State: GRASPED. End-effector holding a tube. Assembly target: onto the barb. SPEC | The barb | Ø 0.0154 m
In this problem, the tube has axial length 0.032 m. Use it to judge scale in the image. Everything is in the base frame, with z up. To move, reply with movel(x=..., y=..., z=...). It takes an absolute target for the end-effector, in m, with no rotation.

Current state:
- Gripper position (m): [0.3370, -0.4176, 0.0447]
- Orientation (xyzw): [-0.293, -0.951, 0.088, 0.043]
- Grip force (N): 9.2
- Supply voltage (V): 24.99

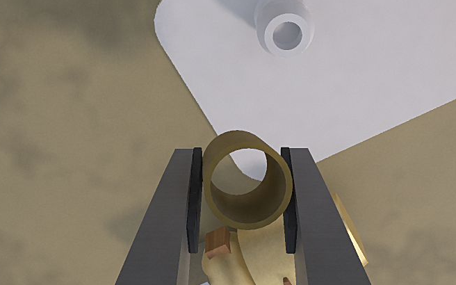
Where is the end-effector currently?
[0.3370, -0.4176, 0.0447]

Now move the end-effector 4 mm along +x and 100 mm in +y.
movel(x=0.3410, y=-0.3176, z=0.0447)
